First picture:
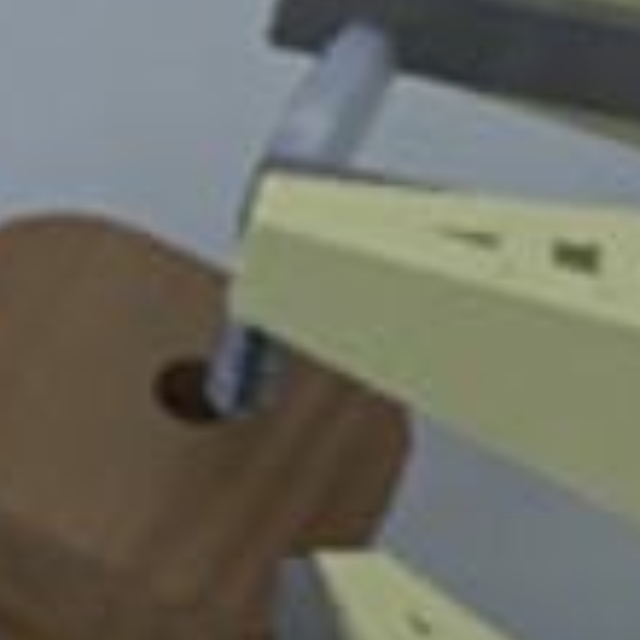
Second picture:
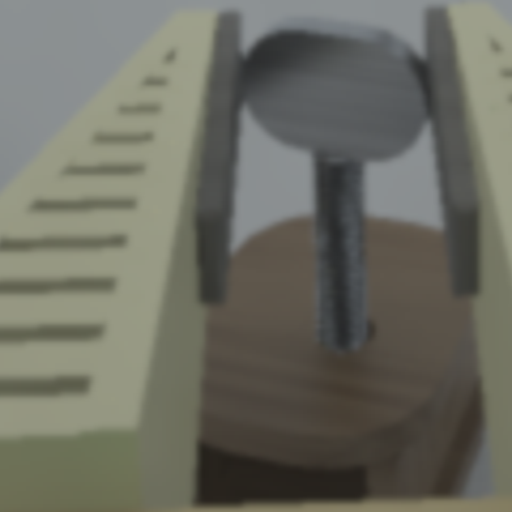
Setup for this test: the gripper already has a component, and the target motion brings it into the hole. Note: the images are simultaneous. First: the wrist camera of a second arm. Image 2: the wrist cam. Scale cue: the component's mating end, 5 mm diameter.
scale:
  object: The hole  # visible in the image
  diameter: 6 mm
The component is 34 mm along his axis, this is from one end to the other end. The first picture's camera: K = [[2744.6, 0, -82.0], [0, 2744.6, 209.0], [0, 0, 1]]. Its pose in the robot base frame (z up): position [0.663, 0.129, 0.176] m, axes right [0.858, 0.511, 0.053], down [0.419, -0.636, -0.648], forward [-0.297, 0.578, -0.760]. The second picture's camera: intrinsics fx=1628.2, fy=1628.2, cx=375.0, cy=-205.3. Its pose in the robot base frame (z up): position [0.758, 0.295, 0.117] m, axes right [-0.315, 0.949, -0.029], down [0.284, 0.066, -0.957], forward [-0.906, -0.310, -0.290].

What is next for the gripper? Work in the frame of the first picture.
Swing the component's top 3° left, pivoting on its tip. Shift the component 3.0 mm left. Then guide it straight in.
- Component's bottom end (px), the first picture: (238, 390)
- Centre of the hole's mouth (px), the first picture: (194, 390)
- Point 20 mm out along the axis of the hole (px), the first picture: (234, 210)
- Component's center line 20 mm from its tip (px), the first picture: (298, 208)
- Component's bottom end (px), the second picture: (342, 337)
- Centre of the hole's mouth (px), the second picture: (345, 330)
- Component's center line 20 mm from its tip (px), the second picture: (338, 161)
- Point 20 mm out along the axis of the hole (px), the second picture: (338, 152)
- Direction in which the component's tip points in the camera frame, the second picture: [0.01, 0.94, 0.34]
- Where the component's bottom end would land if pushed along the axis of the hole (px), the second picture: (342, 349)
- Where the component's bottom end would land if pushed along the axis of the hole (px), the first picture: (235, 401)
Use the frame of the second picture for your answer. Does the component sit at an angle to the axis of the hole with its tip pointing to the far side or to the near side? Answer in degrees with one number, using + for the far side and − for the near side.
+3
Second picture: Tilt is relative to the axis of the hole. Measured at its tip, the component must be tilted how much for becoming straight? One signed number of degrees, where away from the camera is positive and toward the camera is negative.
-3°
